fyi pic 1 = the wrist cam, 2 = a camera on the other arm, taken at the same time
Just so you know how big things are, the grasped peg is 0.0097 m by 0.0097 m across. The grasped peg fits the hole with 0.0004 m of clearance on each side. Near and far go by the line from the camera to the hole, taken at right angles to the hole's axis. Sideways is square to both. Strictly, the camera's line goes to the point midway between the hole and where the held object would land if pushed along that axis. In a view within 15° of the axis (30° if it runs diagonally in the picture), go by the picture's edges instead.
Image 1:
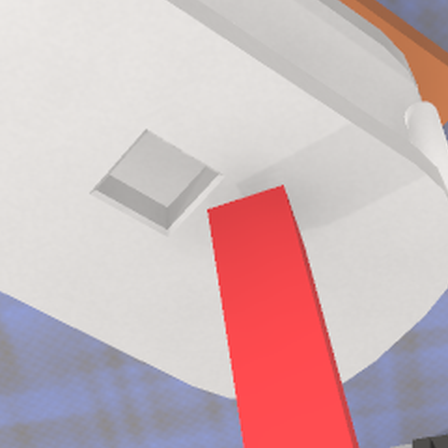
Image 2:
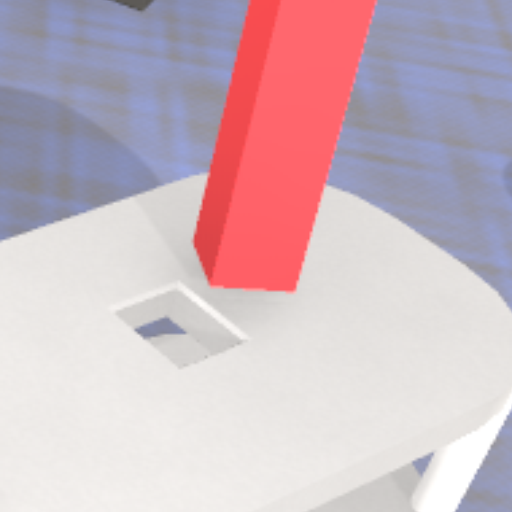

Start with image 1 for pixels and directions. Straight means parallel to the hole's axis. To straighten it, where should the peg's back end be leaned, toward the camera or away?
It should be leaned away from the camera.
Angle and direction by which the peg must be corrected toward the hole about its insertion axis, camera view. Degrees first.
35° counterclockwise
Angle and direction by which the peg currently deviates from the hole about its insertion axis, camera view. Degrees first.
35° clockwise
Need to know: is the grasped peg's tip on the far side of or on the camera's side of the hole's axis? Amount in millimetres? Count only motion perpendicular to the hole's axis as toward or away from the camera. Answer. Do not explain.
far side, 5.7 mm
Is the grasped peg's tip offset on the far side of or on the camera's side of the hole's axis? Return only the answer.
far side
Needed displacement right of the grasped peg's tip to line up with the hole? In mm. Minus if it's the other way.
-11.9
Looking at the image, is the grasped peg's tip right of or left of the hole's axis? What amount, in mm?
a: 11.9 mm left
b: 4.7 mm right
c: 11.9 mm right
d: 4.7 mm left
c
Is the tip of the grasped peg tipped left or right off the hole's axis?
left
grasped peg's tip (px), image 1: (256, 228)
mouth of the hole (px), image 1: (157, 184)
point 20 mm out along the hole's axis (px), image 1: (154, 295)
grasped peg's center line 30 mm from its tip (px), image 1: (291, 389)
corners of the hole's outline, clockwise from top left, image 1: (147, 134), (219, 177), (167, 232), (95, 192)
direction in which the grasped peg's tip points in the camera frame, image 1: [-0.19, -0.48, 0.86]
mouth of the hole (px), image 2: (179, 323)
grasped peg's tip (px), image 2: (242, 266)
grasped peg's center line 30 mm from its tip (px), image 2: (299, 43)
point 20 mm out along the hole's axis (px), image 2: (229, 186)
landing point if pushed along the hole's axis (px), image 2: (237, 279)
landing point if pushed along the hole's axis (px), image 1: (256, 218)
